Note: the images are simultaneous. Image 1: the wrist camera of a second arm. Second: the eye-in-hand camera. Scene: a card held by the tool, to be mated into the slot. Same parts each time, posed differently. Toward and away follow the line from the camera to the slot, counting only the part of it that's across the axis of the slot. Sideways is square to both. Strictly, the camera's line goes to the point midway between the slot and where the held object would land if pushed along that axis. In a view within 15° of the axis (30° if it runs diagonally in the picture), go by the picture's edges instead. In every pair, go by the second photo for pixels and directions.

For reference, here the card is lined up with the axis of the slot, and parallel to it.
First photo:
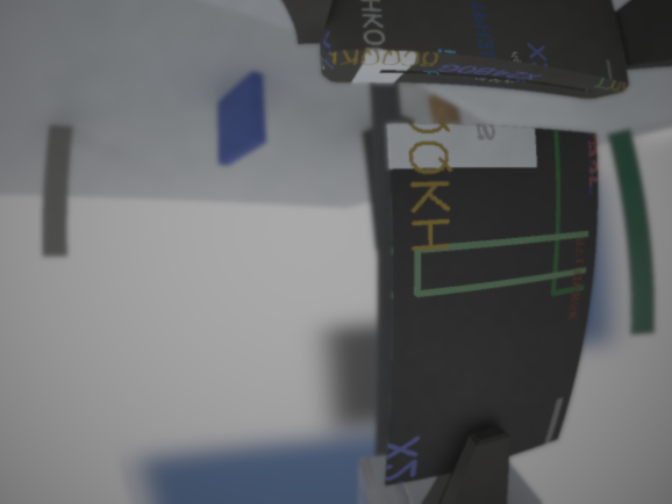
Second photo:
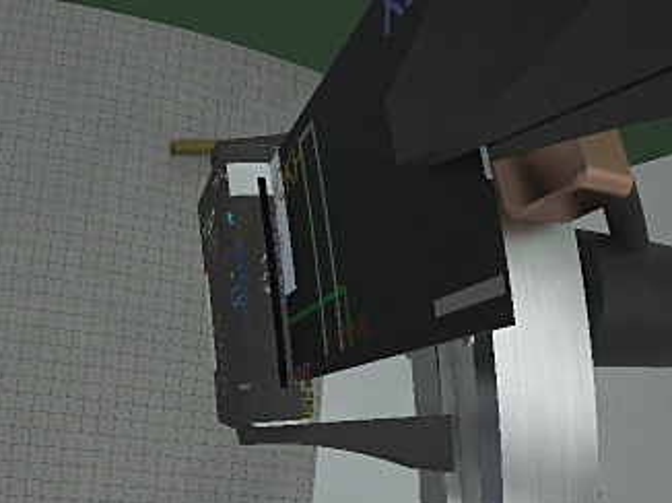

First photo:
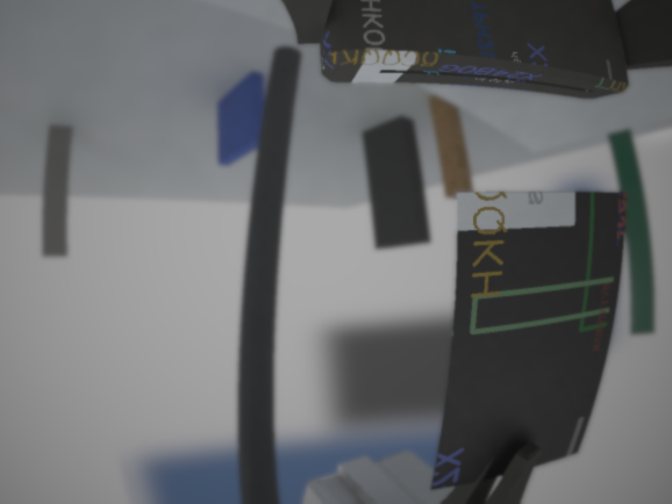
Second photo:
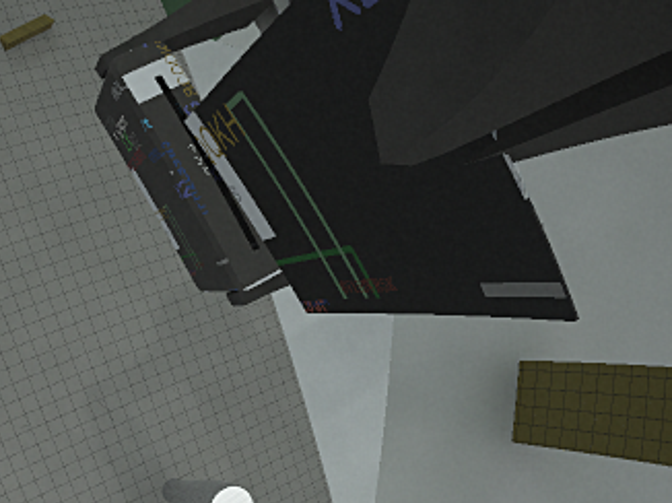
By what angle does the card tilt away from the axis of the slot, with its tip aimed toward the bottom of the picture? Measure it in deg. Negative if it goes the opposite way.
1

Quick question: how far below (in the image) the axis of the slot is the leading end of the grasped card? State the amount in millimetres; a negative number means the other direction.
18.5

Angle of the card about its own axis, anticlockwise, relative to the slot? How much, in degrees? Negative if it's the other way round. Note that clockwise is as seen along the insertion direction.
4

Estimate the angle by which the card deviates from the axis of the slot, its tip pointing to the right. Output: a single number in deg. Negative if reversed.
0

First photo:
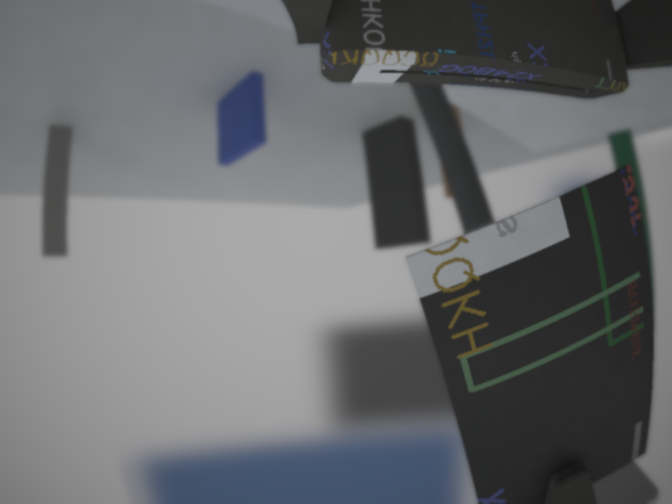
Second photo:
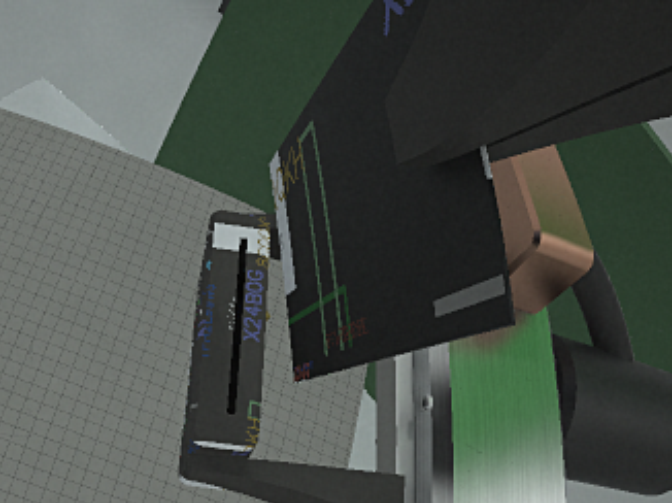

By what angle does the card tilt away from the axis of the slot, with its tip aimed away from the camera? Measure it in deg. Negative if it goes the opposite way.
17

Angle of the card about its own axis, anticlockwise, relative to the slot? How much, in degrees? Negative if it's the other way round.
12

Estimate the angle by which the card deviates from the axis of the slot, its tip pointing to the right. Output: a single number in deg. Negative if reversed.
-8

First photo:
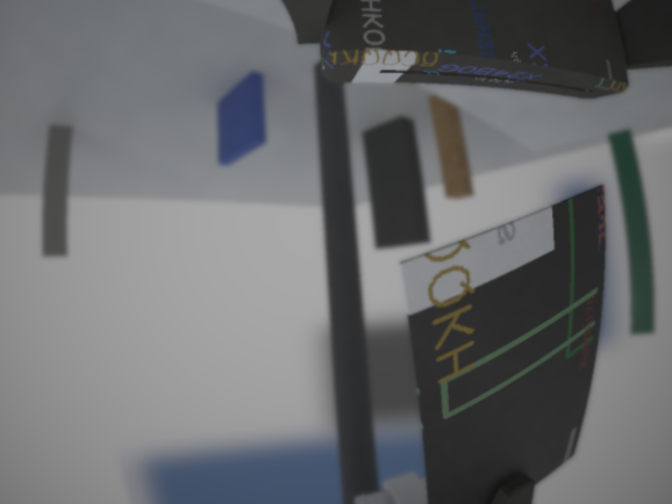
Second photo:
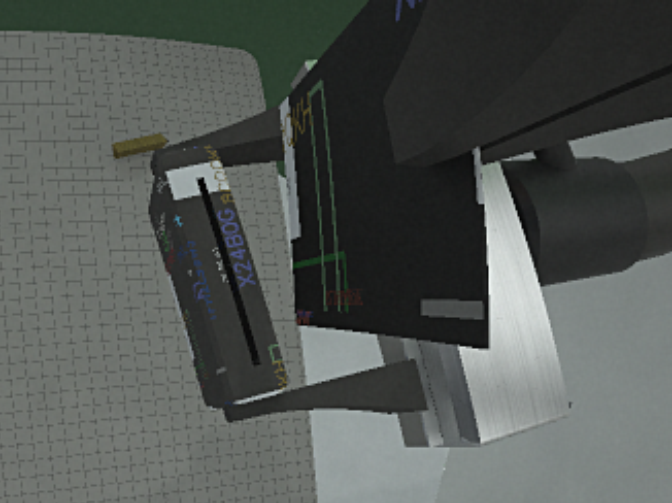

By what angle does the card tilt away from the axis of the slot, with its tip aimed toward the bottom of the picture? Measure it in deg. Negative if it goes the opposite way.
-11

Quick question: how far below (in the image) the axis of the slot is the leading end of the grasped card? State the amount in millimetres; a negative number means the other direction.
-7.4

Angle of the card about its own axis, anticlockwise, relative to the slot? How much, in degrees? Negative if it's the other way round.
-11

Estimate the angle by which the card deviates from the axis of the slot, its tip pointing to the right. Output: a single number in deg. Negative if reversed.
1

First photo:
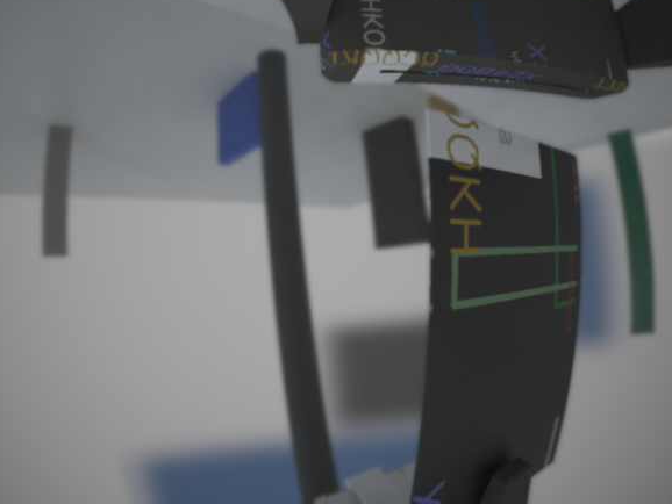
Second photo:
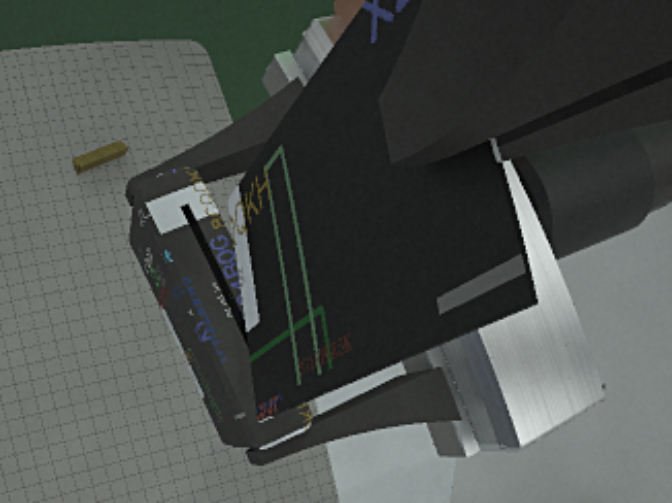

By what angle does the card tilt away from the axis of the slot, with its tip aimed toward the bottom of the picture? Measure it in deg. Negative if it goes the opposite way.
8

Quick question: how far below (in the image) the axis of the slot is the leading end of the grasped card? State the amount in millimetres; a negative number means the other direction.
3.2

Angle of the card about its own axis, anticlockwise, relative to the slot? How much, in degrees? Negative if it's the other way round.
-20

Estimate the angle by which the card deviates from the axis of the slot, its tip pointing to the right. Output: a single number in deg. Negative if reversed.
-7

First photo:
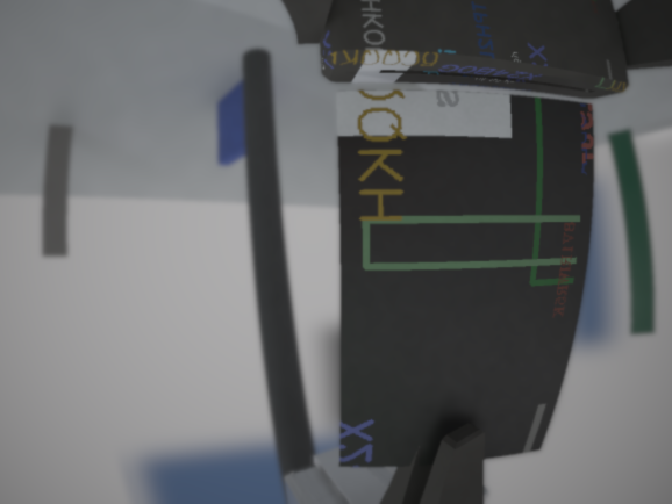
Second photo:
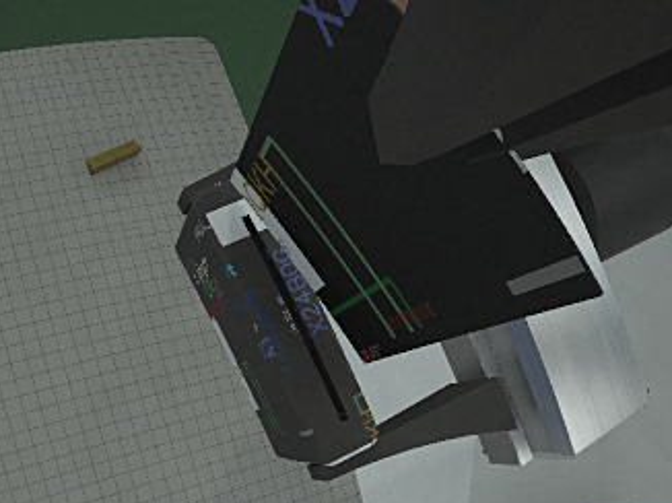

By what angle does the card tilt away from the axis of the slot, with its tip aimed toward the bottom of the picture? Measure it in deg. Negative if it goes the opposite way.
0

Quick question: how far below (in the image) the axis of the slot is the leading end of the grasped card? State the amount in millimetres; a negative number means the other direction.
-10.7

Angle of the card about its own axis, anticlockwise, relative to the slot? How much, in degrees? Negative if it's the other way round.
10

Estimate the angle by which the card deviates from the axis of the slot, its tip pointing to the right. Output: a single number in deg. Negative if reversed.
2
